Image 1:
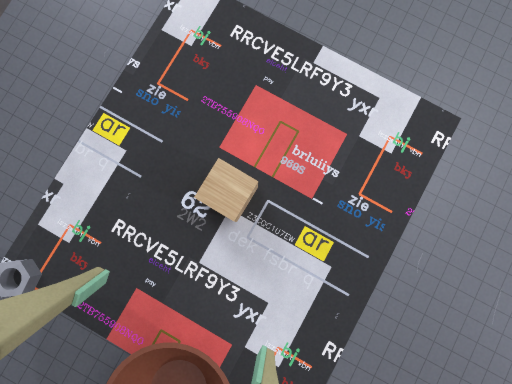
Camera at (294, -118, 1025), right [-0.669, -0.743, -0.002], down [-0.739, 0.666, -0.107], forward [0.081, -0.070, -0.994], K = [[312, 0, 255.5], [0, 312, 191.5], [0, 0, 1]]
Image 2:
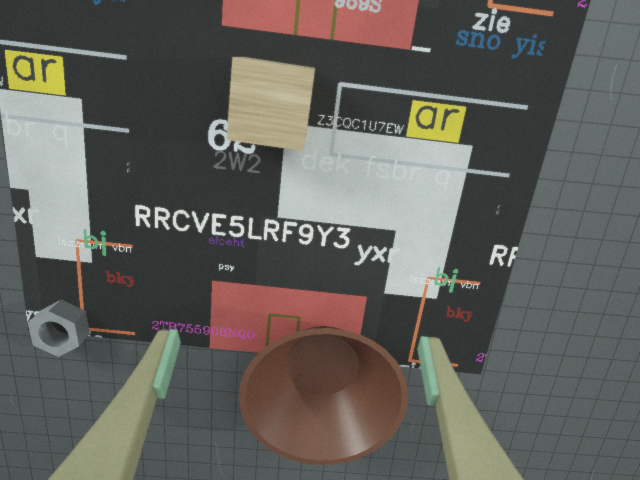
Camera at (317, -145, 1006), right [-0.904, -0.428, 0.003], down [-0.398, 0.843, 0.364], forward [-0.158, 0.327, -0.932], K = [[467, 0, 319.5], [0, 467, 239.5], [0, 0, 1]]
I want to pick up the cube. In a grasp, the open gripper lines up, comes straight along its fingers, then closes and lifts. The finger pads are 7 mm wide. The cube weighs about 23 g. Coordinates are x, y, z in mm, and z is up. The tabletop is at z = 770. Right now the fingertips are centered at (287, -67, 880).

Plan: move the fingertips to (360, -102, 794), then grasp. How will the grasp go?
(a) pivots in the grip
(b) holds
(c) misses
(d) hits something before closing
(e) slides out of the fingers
d

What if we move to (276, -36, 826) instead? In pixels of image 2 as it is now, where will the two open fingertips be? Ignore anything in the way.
(211, 331) and (381, 336)

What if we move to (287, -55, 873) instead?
(173, 352) and (396, 358)

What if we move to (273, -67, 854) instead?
(233, 310) and (436, 316)

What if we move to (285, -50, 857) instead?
(184, 339) and (386, 345)
